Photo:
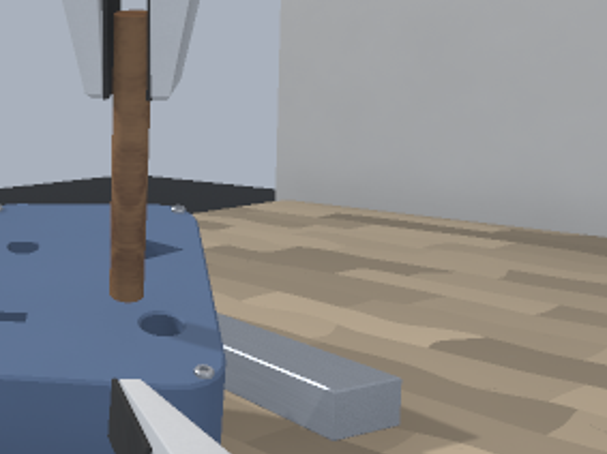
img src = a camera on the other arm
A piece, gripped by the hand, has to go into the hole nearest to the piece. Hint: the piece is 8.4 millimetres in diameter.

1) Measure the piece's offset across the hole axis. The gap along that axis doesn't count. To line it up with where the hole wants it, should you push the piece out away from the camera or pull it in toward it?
Pull in
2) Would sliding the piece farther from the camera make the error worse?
Yes
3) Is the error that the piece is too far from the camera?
Yes
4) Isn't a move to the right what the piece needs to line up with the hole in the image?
Yes
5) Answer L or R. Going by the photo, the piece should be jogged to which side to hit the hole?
R
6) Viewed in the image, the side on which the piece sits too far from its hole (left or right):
Left
